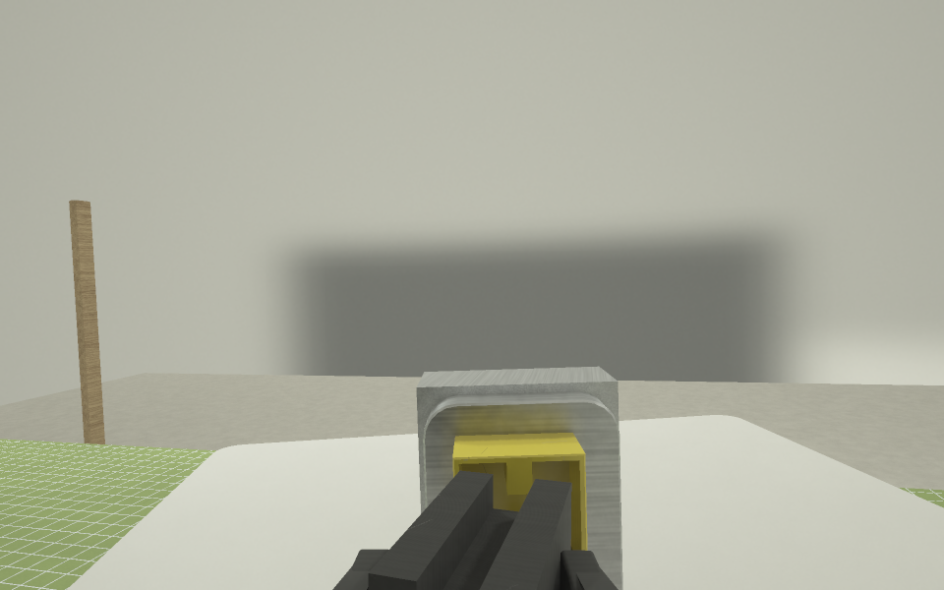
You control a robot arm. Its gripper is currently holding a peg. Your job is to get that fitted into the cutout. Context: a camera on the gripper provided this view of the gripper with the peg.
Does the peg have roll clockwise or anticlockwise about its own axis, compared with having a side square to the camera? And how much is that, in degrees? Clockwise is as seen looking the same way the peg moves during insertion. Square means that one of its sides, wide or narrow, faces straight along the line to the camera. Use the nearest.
anticlockwise, 24°
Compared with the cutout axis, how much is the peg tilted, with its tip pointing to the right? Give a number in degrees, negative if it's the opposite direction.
+16
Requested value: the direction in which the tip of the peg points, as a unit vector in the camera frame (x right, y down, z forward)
[0.29, -0.05, 0.96]
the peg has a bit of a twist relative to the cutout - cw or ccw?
cw
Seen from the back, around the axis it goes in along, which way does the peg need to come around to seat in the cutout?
Counterclockwise
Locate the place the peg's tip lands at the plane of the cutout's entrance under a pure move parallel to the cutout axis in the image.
[511, 513]
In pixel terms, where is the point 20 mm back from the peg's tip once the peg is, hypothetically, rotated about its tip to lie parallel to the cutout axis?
[520, 579]
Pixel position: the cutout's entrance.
[520, 521]
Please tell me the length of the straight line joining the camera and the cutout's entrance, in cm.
15.2 cm
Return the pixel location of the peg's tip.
[513, 532]
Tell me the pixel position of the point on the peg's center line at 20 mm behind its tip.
[491, 577]
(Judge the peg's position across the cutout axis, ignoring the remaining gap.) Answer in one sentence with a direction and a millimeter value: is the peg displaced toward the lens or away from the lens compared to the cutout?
It is displaced 2 mm toward the lens.
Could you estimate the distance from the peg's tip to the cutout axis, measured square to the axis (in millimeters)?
3 mm
